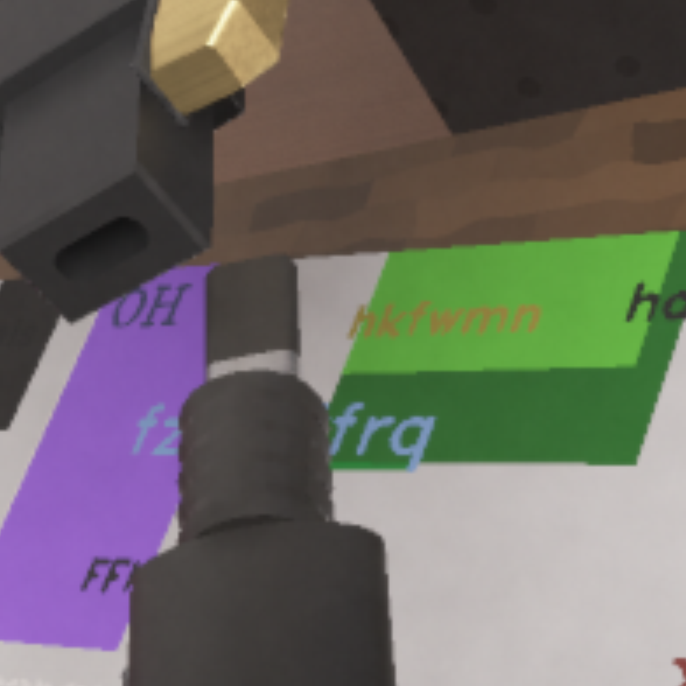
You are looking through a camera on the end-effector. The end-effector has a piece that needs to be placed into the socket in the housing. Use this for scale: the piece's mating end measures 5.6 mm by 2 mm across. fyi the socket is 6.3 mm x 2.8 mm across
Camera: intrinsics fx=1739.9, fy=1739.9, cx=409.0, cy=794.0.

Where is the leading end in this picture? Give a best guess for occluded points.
(251, 272)
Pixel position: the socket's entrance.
(101, 250)
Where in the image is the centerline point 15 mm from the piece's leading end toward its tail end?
(254, 449)
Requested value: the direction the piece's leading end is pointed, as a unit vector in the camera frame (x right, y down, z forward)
[-0.07, -0.82, 0.57]
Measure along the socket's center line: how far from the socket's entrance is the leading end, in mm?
2 mm
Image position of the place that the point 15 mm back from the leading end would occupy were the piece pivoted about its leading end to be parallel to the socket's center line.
(253, 453)
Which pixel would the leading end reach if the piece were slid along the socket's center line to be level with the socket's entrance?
(250, 251)
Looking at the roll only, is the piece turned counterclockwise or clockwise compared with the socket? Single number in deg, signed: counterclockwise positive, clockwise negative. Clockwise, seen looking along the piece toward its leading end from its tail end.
-20
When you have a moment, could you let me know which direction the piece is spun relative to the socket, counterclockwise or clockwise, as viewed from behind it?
Clockwise
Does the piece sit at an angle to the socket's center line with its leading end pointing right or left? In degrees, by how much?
0 degrees
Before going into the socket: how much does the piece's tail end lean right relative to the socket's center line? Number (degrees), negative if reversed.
0
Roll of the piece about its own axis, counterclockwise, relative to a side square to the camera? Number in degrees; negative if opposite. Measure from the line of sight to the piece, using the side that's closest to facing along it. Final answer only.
14
